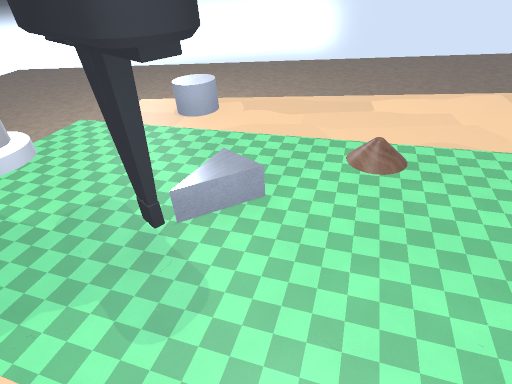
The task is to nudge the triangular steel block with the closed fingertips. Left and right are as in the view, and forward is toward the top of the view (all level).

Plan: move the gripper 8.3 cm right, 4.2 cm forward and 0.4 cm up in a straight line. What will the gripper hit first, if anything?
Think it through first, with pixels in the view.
Path of the gripper's tip: [154, 220] to [268, 179]
Height above the table: 1.3 cm to 1.7 cm
After 1.3 cm, a finger hits the triangular steel block at [169, 191].
Answer: The triangular steel block
